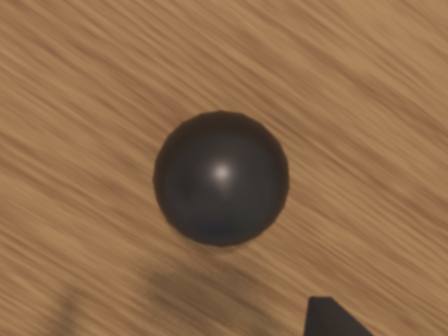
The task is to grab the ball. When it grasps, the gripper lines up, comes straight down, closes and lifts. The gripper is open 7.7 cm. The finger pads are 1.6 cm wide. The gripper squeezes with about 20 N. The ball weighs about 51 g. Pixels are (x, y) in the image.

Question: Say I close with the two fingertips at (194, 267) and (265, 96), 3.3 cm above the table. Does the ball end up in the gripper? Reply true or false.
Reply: true
